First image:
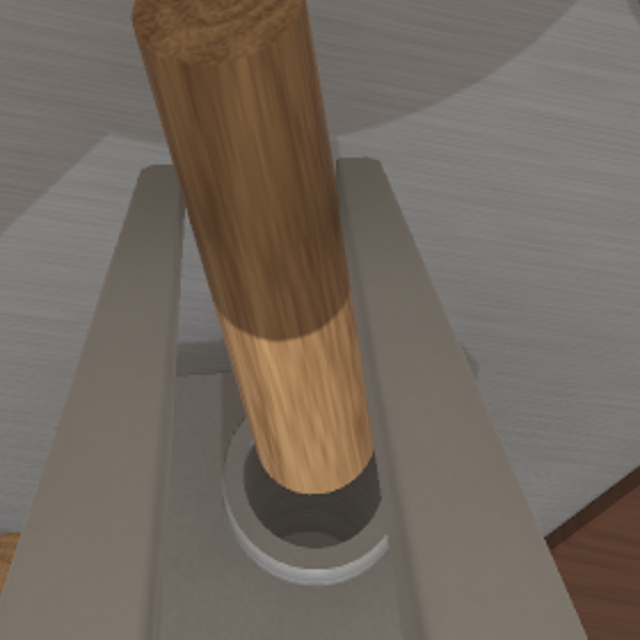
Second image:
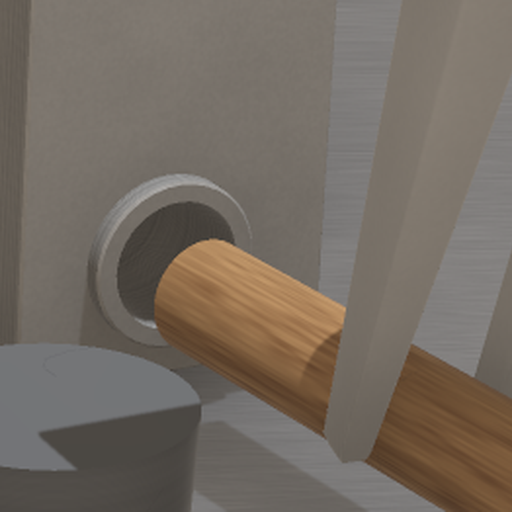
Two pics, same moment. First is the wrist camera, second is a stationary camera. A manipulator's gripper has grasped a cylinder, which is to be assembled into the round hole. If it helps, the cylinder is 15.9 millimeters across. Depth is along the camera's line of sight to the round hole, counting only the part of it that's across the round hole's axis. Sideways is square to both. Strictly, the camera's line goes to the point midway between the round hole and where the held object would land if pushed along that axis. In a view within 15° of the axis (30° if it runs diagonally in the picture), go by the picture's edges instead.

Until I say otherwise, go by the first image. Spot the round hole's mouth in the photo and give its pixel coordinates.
(313, 472)
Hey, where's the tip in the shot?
(315, 430)
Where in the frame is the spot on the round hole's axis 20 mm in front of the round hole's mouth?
(316, 388)
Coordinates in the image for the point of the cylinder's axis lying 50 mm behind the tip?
(258, 177)
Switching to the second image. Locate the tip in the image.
(201, 295)
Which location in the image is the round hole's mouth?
(176, 265)
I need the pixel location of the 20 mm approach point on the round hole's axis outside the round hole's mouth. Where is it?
(245, 317)
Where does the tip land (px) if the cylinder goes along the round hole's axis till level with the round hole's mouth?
(174, 274)
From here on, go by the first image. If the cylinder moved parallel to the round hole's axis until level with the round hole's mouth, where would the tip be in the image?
(314, 462)
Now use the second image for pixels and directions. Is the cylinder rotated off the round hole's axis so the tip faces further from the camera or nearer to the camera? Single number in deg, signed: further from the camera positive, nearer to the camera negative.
-6
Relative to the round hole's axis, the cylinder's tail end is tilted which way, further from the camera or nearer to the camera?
further
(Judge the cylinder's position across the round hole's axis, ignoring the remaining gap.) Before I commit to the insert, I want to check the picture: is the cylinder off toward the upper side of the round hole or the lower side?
It's off toward the lower side in the picture.
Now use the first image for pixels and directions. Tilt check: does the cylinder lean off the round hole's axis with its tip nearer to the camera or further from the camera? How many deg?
further, 1°
